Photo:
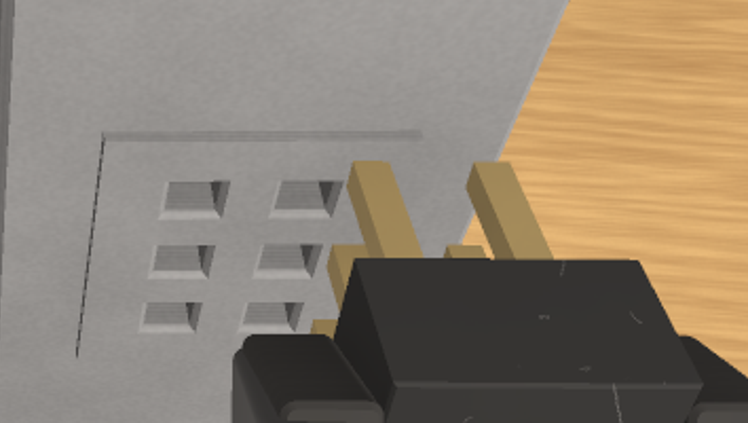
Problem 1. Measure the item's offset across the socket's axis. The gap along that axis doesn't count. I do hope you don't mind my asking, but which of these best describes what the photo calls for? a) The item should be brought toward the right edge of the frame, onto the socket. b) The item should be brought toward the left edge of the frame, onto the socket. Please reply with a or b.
b
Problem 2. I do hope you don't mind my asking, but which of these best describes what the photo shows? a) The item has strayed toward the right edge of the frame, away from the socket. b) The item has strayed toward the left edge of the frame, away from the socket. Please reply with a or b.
a
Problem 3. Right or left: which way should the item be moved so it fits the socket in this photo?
left
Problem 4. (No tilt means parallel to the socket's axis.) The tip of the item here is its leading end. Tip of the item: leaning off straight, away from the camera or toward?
Away
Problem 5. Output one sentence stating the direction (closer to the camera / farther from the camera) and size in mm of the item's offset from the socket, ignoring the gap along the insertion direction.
The item is 6.0 mm closer to the camera.
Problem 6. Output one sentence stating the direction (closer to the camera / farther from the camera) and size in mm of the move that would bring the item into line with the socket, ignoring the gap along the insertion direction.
Move it 6.0 mm farther from the camera.
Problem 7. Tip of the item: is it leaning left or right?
Left.
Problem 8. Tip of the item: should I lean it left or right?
Right.
